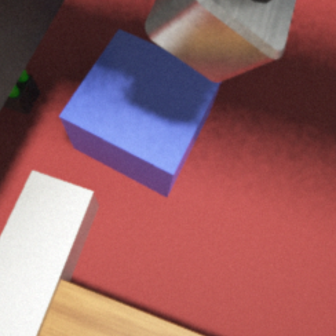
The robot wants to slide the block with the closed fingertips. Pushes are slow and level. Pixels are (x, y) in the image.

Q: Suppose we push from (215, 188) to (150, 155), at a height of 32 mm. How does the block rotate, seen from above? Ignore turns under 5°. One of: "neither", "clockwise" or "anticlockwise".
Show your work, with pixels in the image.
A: In the image, it goes mostly left.
The center of mass is at (143, 114). Projected to the push's height, it's at (143, 101).
The push's line passes below the center of mass.
Pushing left, below the center of mass, turns it clockwise.
Answer: clockwise
